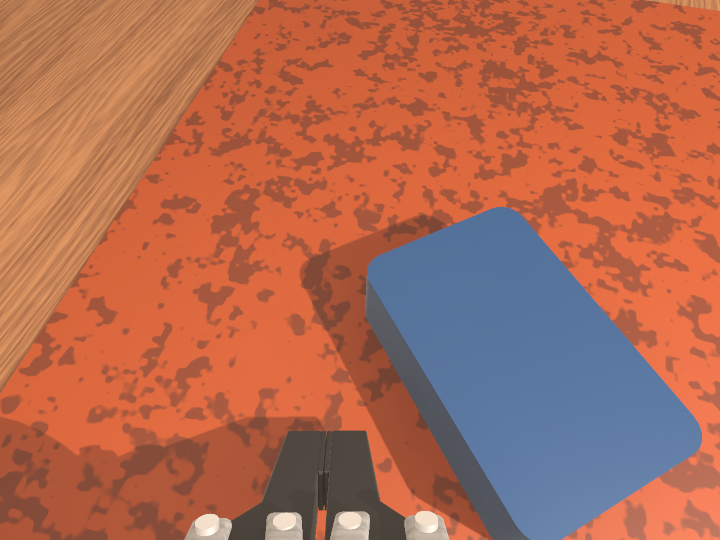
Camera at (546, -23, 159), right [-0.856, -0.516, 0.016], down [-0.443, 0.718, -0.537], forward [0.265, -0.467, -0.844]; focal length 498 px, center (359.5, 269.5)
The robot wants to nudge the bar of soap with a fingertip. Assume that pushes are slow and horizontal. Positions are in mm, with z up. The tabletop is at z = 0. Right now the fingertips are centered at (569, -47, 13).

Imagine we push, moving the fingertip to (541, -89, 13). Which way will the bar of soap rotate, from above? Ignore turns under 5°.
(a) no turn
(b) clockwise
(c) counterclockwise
a
